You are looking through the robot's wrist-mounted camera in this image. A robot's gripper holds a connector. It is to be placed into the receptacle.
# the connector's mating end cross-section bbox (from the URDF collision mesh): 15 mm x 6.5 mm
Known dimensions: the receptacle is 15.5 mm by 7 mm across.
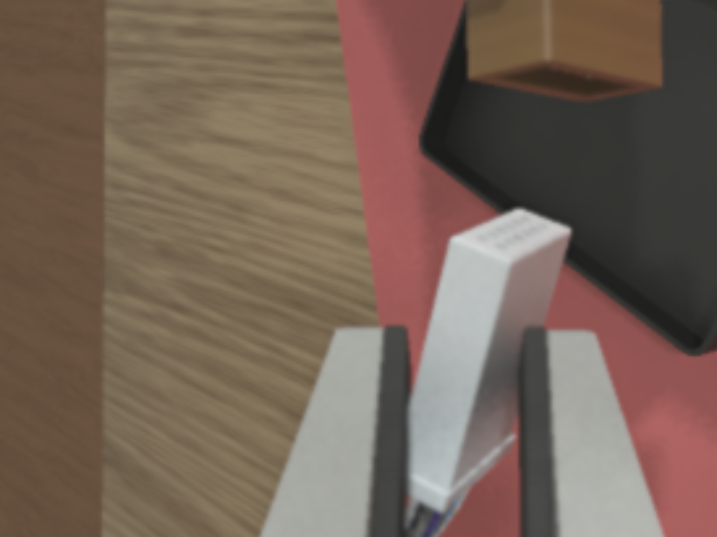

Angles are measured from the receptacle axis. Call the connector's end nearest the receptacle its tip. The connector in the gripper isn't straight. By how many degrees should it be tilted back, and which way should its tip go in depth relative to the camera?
23°, tip away from the camera
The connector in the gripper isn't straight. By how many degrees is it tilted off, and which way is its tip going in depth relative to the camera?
23°, tip toward the camera
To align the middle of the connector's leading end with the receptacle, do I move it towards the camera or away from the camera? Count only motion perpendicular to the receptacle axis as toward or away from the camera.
Away
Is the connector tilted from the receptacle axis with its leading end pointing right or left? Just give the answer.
Right
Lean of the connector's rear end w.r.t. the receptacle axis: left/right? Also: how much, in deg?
Left, 16°
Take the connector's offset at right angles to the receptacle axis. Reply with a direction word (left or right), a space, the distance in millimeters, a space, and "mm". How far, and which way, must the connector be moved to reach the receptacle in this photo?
right 5.8 mm
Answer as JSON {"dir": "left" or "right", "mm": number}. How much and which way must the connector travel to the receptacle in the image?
{"dir": "right", "mm": 5.8}
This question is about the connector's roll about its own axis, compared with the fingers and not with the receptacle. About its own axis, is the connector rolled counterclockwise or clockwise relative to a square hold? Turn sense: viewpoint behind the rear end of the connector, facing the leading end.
Counterclockwise
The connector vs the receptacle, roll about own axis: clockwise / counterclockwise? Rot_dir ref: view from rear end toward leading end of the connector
Clockwise
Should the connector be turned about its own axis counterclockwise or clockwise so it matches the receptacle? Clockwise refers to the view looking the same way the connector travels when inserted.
Counterclockwise
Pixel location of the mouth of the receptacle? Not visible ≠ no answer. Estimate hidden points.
[567, 82]
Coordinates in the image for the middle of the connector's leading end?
[514, 232]
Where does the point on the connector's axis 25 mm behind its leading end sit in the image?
[458, 441]
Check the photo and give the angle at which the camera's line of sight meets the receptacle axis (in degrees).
78°
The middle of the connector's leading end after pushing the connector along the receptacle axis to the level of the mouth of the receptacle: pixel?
[511, 71]
